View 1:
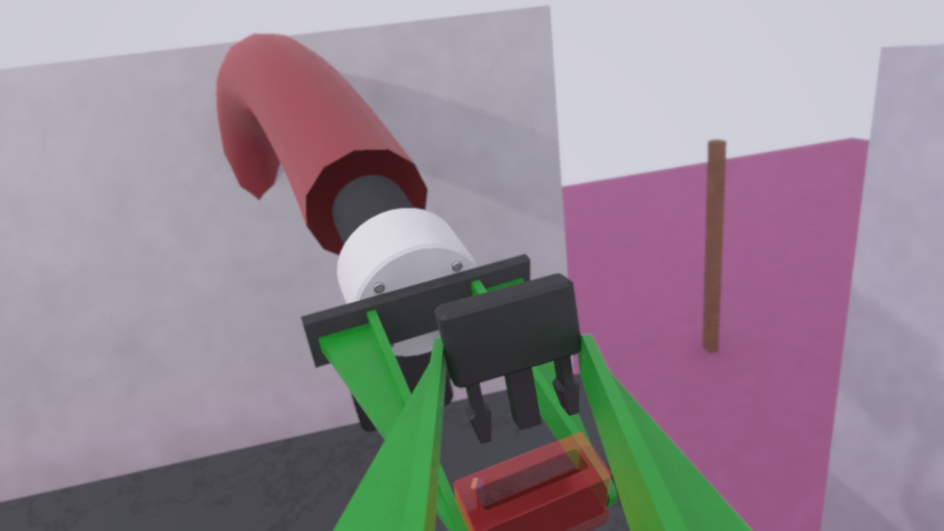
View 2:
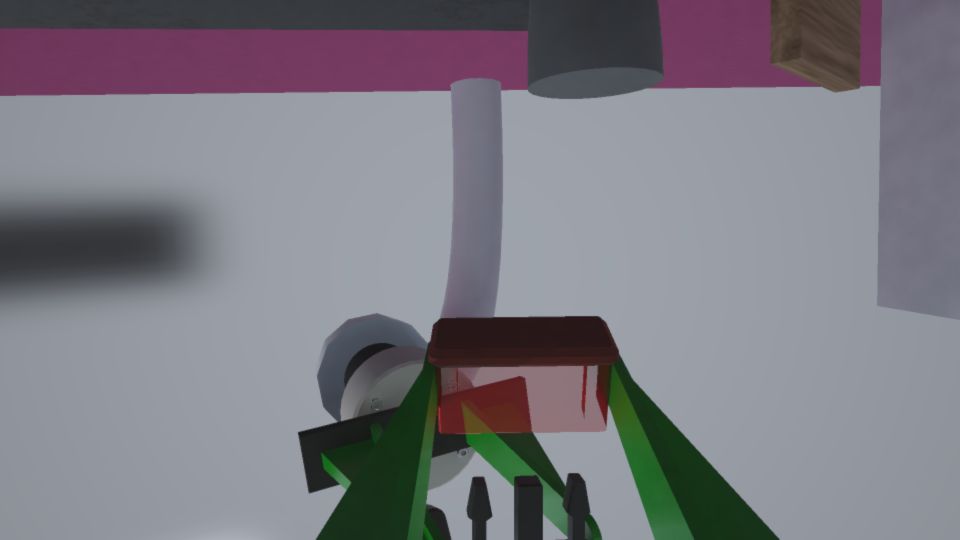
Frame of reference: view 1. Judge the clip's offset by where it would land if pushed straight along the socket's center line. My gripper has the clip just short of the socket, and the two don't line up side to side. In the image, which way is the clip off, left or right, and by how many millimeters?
Left, 2.1 mm

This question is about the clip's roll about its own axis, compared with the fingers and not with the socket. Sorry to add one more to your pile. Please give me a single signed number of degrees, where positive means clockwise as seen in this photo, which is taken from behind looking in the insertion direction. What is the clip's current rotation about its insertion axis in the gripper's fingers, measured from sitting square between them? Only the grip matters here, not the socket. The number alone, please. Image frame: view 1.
-14.4

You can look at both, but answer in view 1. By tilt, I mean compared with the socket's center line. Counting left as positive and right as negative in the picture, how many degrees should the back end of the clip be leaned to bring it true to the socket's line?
-10.4°

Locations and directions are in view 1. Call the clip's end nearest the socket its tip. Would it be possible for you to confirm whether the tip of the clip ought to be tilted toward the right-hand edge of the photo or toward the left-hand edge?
It ought to be tilted toward the left-hand edge.

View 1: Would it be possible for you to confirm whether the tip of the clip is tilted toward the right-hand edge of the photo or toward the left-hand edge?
It is tilted toward the right-hand edge.

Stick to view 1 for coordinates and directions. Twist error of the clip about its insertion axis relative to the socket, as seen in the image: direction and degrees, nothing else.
clockwise 6.1°

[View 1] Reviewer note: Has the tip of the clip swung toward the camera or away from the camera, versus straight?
The tip has swung 17.2° toward the camera.

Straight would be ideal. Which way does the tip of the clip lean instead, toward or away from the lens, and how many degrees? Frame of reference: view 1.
Toward the lens, 17.2°

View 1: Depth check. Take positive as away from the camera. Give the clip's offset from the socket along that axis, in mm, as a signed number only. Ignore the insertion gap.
+7.3

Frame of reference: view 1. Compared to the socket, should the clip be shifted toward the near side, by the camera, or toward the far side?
Toward the near side, 7.3 mm.
